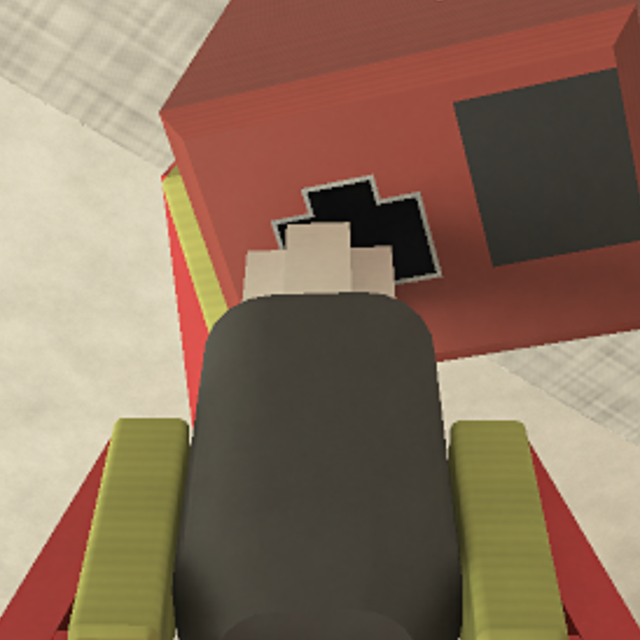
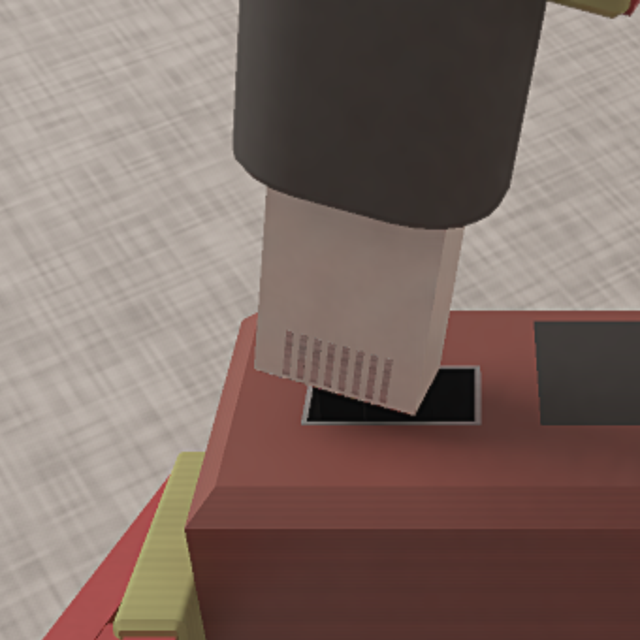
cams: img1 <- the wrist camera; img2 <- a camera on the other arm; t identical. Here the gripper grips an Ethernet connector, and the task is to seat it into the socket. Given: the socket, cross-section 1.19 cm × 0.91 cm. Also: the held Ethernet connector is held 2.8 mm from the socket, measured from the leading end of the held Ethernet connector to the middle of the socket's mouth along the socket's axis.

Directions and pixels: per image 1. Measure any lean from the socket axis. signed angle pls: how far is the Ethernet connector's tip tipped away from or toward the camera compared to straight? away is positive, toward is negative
+5°
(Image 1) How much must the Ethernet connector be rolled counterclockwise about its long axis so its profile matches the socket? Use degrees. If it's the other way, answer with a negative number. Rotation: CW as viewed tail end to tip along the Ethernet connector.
14
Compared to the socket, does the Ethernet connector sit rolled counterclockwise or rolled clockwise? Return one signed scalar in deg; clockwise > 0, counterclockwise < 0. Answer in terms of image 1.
14
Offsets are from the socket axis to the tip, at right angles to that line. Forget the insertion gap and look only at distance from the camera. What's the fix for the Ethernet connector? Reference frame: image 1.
Move it toward the camera.
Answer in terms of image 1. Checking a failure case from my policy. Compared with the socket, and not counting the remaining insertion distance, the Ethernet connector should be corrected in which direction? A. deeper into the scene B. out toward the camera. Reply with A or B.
B
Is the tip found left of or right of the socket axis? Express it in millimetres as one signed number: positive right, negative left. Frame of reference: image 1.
-1.8
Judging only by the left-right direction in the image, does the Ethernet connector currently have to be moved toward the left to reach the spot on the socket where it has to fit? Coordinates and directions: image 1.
No
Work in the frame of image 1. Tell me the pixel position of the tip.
x=320, y=284
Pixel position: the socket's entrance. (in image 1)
x=356, y=248
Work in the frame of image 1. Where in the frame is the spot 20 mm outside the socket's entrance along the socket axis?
x=315, y=375
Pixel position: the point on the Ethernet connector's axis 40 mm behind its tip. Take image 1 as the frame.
x=318, y=572
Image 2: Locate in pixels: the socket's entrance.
x=393, y=394
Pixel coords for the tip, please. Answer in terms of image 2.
x=348, y=371
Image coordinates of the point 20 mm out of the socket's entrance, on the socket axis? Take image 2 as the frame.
x=380, y=126
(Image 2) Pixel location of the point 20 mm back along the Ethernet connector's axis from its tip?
x=383, y=93
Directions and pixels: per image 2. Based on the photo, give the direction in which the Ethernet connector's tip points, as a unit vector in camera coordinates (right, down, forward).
[-0.17, 0.75, 0.64]
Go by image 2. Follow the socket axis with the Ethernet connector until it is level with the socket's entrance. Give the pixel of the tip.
x=351, y=404
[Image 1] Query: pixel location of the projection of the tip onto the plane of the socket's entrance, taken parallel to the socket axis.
x=326, y=268
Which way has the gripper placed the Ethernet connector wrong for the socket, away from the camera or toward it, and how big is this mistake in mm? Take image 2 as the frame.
Toward the camera, 1.0 mm.
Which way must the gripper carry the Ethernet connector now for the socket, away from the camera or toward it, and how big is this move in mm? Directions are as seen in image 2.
Away from the camera, 1.0 mm.
